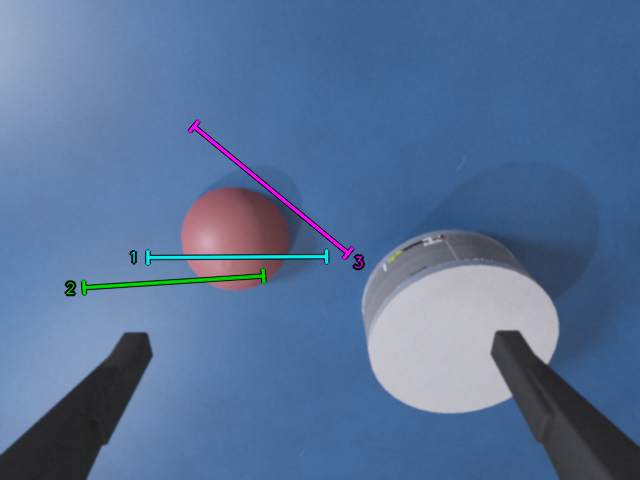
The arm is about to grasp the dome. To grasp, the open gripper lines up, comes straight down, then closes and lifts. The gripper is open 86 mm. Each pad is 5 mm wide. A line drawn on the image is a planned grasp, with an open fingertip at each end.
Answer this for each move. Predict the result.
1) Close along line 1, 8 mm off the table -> It's held firmly, and lifts cleanly.
